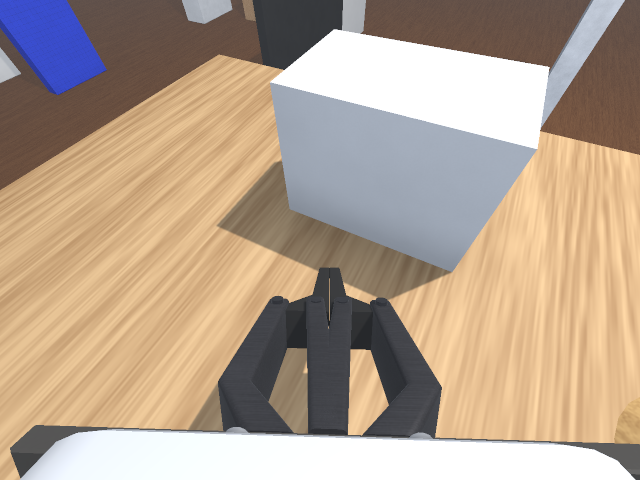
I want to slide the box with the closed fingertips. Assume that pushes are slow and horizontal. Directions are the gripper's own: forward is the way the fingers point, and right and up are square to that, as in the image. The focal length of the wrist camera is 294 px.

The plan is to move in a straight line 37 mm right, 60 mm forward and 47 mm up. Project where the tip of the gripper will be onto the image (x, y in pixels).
(384, 182)

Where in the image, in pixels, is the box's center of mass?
(393, 152)

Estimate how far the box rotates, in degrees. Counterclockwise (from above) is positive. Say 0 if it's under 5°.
0
